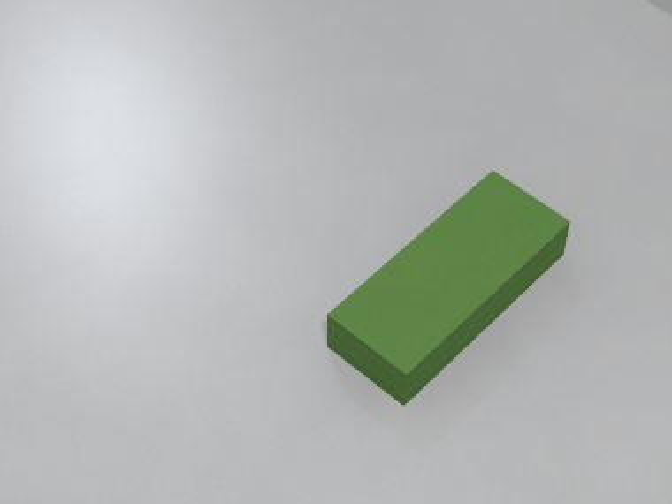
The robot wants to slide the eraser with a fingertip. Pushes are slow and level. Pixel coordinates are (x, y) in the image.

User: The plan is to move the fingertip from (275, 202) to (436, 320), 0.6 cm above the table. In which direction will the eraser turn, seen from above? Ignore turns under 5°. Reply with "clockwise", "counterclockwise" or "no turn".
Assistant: counterclockwise
